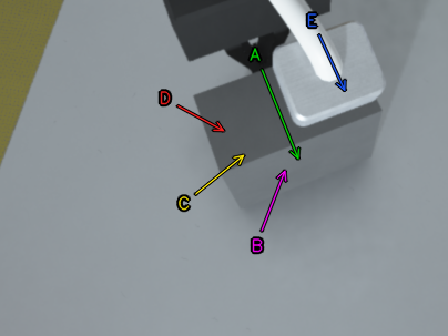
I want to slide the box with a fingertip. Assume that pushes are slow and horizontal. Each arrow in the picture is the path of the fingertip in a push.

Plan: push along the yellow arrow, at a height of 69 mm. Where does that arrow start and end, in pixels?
From (195, 194) to (243, 155)

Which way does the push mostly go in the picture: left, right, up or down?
right

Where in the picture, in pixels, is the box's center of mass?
(290, 129)

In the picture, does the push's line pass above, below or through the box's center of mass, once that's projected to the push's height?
Through it

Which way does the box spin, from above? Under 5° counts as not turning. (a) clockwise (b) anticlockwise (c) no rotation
c
